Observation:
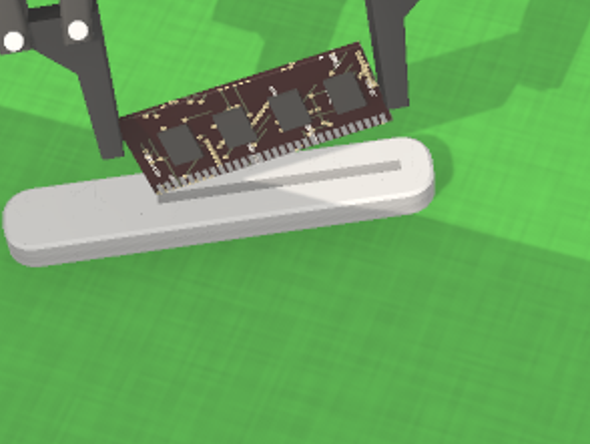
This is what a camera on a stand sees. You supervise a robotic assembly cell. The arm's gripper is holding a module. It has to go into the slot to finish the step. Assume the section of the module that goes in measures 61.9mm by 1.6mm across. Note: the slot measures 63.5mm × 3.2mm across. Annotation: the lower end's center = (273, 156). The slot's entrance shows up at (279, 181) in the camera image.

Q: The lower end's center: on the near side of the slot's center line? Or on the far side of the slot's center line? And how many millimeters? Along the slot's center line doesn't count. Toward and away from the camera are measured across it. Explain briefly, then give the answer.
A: Lower end at (273, 156), slot at (279, 181)
Gap along the axis ≈ 26.2 mm
Pushed straight in, it lands at (282, 217)
Its miss has a component of 36.0 px to the near side
Scale that way ≈ 3.13 px/mm
Offset = 36.0 / 3.13 = 11.5 mm
So: near side, 11.5 mm

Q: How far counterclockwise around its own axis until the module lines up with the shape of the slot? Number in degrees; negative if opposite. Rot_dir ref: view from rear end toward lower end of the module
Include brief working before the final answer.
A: Across its lower end, its midline runs from (160, 192) to (388, 119)
Matched to the slot, that would run from (159, 187) to (389, 124)
So it's rolled about 3° counterclockwise
So: -3

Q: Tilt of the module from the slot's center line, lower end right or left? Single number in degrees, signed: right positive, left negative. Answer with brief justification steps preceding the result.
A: Lower end at (273, 156)
30 mm back along its center line: (237, 83)
If it were straight, that would be at (263, 80)
The difference has a component of 26.3 px left
At about 4.21 px/mm, that's 26.3 / 4.21 = 6.2 mm
Its rear end leans asin(6.2 / 30) = 12° that way, so its lower end points right
So: 12

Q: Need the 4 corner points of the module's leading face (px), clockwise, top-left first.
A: (159, 189), (388, 117), (389, 122), (160, 194)

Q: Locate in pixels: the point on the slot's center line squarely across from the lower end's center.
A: (270, 119)
